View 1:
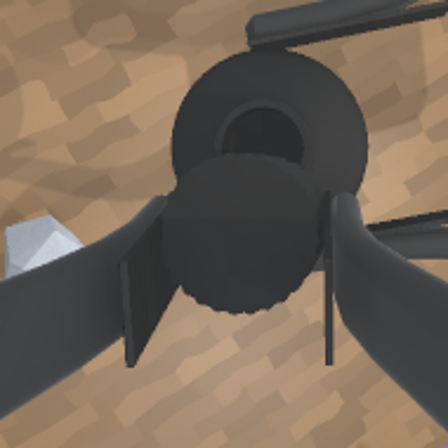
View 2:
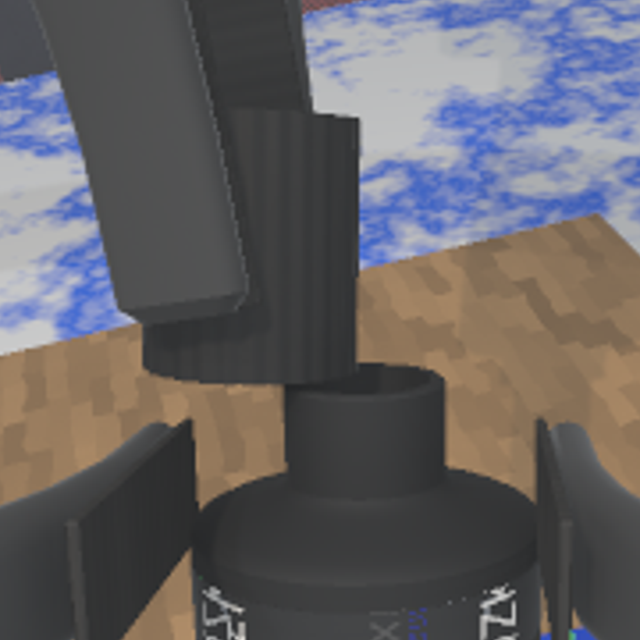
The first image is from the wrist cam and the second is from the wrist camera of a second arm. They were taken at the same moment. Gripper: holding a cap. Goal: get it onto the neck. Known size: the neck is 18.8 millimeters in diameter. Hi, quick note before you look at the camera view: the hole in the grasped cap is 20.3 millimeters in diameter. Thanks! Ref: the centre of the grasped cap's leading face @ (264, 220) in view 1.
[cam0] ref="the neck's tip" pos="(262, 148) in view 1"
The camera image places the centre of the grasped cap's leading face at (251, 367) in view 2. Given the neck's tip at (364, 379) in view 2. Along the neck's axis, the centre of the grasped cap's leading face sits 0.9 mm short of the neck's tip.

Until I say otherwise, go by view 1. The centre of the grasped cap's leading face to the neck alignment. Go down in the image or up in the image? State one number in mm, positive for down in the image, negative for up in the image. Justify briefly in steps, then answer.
Leading end at (264, 220), neck at (262, 148)
Gap along the axis ≈ 0.9 mm
Pushed straight on, it lands at (265, 220)
Its miss has a component of 71.7 px down in the image
Scale that way ≈ 5.3 px/mm
Offset = 71.7 / 5.3 = 13.5 mm
Final answer: -13.5
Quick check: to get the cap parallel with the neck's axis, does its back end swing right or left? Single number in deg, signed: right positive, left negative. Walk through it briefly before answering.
Leading end at (264, 220)
20 mm back along its center line: (247, 229)
If it were straight, that would be at (254, 232)
The difference has a component of 7.1 px left
At about 6.18 px/mm, that's 7.1 / 6.18 = 1.1 mm
Its back end leans asin(1.1 / 20) = 3° that way, so its leading end points right
Final answer: 3
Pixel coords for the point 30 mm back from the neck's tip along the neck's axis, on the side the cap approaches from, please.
(245, 149)
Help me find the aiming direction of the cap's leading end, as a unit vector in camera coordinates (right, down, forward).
[0.07, -0.03, 1.00]
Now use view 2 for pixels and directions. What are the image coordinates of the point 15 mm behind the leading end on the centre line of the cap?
(251, 237)
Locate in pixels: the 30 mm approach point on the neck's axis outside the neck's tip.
(357, 109)
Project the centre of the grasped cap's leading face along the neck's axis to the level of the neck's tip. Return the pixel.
(252, 375)
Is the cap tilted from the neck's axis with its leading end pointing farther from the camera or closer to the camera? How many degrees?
3 degrees closer
